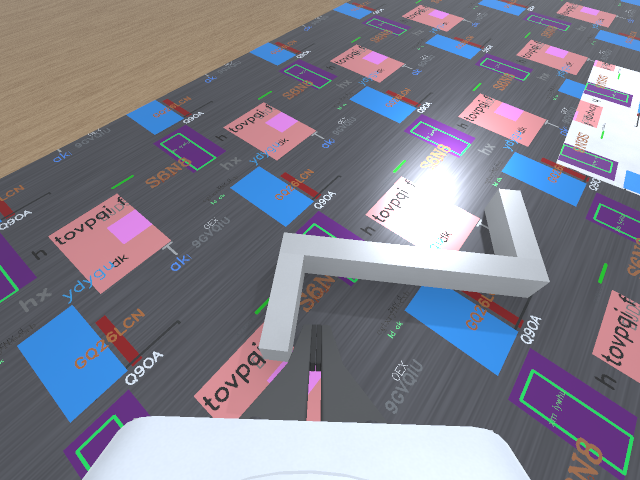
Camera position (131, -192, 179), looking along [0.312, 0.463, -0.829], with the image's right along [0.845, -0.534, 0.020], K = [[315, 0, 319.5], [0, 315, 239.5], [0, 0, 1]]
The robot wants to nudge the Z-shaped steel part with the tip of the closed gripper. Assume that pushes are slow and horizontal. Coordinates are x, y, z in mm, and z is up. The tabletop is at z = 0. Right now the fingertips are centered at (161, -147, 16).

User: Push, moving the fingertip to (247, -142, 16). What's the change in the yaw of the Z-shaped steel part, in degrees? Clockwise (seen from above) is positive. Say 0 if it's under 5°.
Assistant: 0

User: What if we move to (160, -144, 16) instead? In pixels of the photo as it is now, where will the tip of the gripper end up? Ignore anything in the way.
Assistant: (312, 323)
